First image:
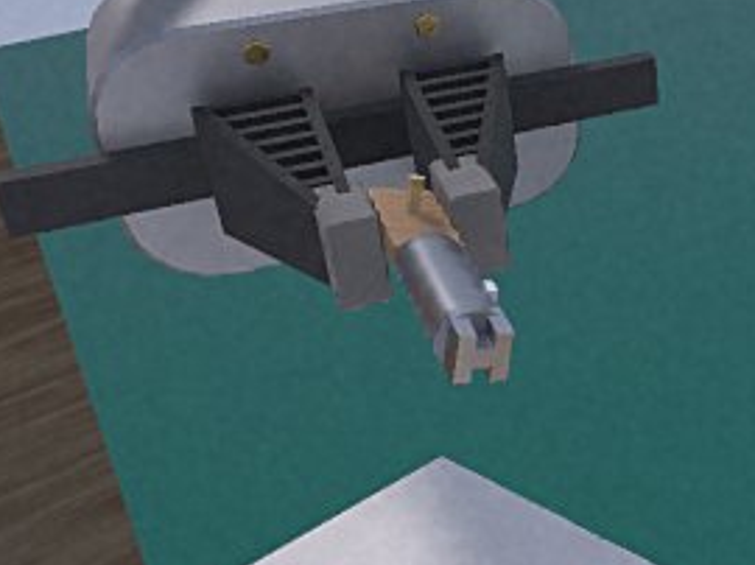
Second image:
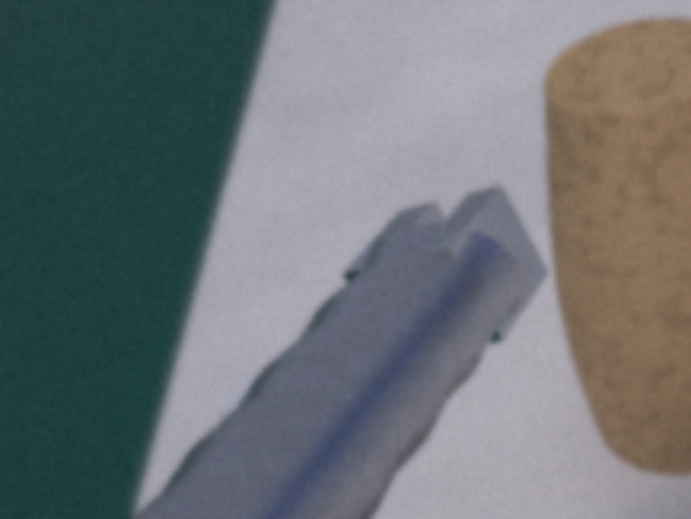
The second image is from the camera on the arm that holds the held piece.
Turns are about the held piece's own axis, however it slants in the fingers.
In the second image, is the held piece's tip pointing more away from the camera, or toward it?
away

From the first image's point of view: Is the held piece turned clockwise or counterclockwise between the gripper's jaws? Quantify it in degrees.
clockwise, 15°

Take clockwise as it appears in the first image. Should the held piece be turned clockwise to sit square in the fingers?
no
